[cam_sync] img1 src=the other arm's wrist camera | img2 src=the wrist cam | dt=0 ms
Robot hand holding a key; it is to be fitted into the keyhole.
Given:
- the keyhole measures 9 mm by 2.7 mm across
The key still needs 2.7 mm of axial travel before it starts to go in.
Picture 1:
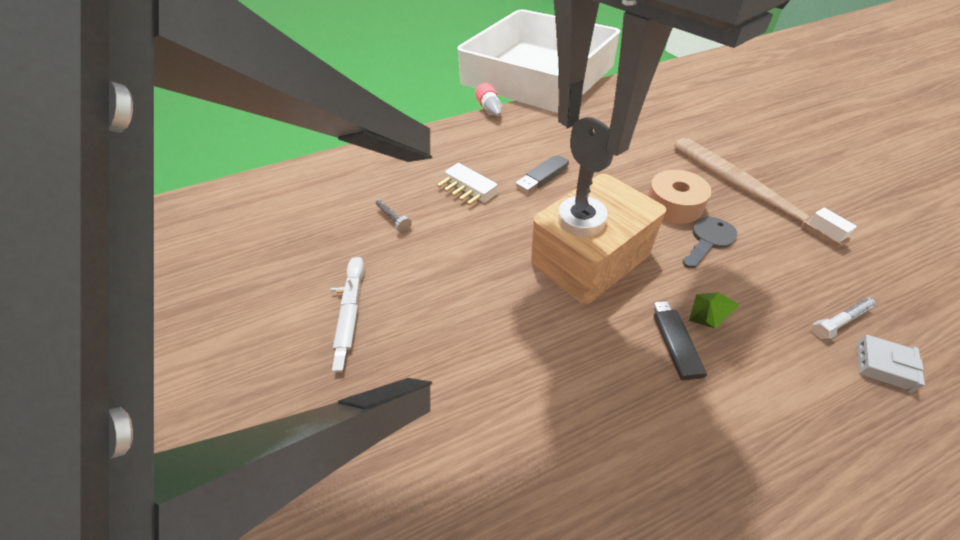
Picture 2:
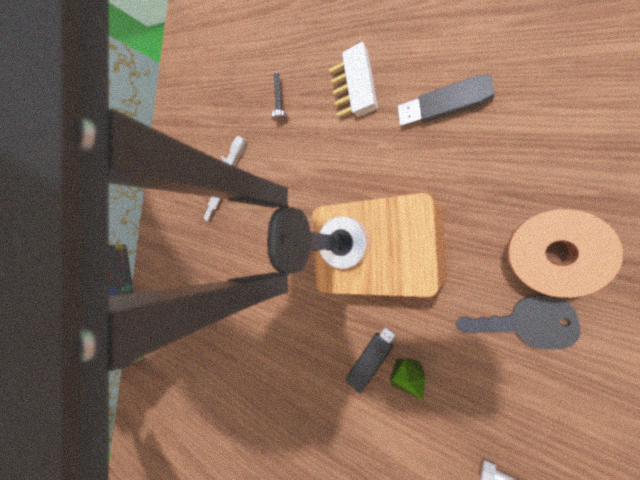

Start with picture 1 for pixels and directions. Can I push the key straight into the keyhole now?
Not yet. Tilt the key's tail end 3° towards the camera, pivoting on its tip. Twist it 3° counterclockwise, as seen from its tail end. Shift the key 1.4 mm right and 2.3 mm away from the camera. Then guide it straight in.
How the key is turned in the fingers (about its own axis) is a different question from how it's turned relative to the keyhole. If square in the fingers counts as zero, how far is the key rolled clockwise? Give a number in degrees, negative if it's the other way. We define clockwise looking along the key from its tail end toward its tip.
0
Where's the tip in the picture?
[580, 209]
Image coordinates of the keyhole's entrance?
[583, 211]
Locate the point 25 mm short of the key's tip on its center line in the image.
[587, 171]
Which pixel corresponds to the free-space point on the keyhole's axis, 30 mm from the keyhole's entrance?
[591, 166]
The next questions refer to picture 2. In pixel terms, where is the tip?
[333, 243]
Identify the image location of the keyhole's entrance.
[340, 242]
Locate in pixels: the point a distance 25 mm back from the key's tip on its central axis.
[309, 241]
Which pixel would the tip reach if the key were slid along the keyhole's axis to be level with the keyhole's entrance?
[335, 243]
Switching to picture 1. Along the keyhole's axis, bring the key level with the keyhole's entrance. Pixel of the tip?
[580, 213]
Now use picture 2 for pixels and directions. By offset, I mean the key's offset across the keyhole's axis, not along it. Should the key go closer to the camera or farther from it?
Closer
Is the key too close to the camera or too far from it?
Too far
